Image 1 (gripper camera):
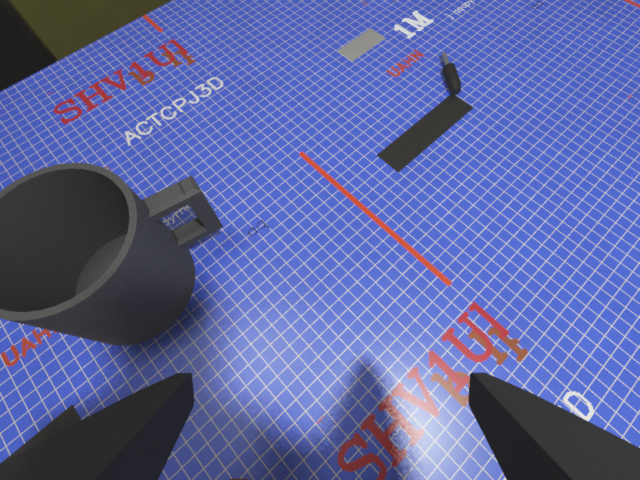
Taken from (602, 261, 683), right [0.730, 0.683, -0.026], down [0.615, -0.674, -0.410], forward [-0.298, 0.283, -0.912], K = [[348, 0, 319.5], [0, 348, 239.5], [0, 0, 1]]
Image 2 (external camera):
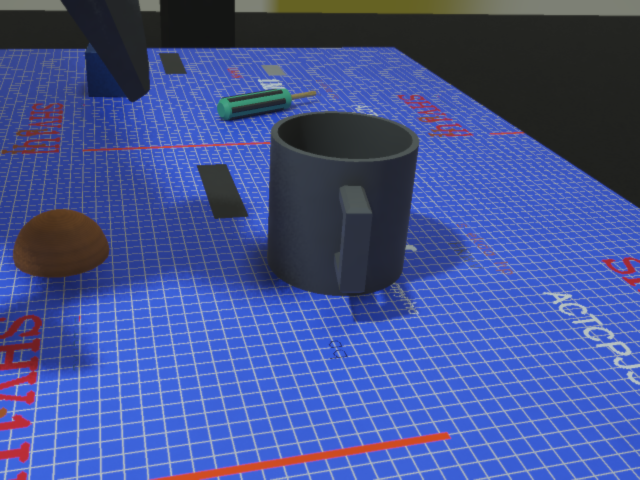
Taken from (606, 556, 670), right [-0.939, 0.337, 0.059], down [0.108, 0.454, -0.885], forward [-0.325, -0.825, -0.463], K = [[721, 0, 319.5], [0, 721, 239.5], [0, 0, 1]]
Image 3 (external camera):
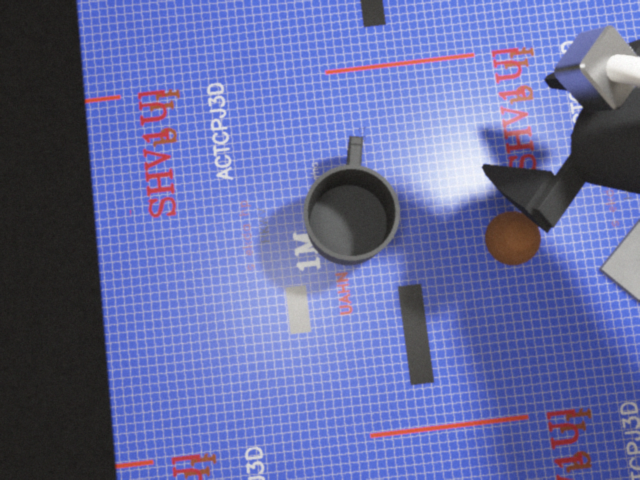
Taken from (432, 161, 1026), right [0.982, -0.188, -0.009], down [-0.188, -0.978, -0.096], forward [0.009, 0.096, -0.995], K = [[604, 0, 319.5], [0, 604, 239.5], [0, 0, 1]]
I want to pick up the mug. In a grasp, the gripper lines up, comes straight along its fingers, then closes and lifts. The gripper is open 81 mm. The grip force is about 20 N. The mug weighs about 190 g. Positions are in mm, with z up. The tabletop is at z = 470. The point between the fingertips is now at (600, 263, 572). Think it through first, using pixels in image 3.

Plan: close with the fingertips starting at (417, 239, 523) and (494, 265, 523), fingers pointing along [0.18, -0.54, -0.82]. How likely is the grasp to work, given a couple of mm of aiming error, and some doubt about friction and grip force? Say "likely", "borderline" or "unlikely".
Open fingertips: (290, 209) and (374, 163)
Their height above the table: 53 mm
Way in: clear.
The fingers overlap it by 24 mm from their tips.
Width at the pads: 61 mm
Once gripped, the pads press on it head-on.
Weight: about 190 g
Center of mass: (349, 212)
The pads can hold that.
Answer: likely
